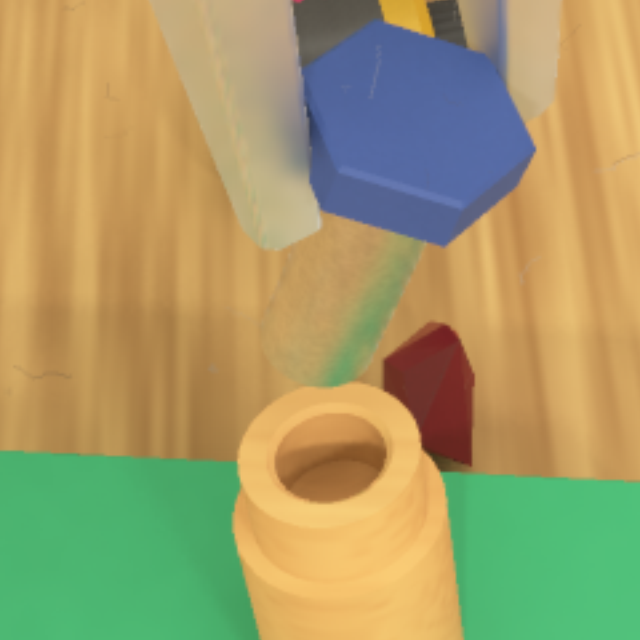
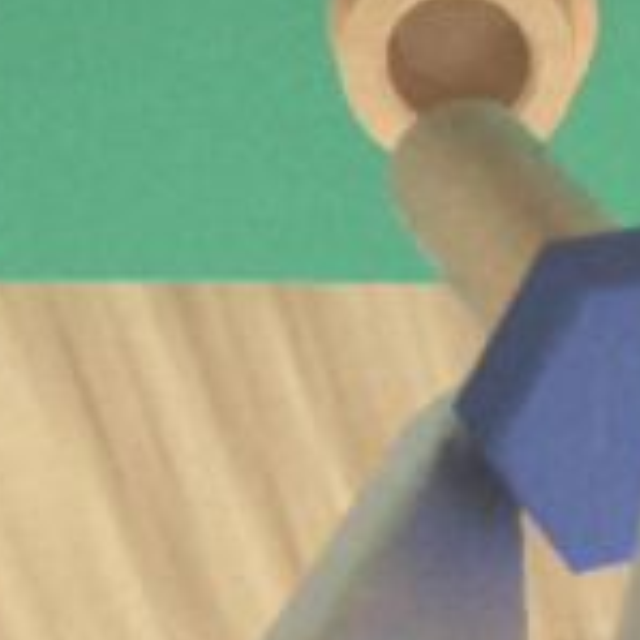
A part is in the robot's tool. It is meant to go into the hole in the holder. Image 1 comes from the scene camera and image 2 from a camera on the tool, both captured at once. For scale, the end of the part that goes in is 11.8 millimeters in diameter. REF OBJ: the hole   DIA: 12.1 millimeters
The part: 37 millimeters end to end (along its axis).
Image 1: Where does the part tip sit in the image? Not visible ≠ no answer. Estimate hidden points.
(317, 340)
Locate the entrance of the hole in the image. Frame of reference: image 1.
(329, 452)
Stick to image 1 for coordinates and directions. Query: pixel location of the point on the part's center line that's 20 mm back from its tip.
(368, 222)
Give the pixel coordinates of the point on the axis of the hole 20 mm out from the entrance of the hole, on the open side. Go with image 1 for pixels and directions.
(308, 337)
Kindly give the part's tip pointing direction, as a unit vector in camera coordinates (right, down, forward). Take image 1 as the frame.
[-0.41, 0.62, 0.67]
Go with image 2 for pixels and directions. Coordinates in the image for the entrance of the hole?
(458, 64)
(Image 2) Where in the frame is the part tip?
(462, 172)
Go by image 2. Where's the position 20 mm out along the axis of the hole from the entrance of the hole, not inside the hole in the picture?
(448, 162)
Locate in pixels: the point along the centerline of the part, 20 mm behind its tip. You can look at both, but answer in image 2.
(561, 291)
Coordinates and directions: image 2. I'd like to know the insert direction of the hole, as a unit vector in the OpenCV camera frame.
[-0.06, -0.46, 0.89]
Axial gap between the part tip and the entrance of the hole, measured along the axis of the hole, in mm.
20.4 mm
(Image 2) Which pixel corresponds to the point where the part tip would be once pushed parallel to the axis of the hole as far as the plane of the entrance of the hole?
(470, 71)
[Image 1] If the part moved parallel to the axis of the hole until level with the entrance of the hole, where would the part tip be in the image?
(338, 457)
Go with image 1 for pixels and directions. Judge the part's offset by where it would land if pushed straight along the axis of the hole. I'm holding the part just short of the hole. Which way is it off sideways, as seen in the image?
Right.
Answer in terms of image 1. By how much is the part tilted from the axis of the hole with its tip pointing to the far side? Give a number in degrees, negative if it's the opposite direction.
7
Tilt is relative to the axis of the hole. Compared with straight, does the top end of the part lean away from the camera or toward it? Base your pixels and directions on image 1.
toward
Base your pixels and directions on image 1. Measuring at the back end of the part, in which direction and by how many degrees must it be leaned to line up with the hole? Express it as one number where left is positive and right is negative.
+20°
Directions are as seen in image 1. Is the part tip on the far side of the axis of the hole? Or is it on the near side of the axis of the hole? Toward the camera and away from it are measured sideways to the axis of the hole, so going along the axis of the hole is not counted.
Near side
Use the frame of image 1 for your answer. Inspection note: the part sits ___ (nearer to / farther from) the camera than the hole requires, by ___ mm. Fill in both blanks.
Nearer to, 0.9 mm
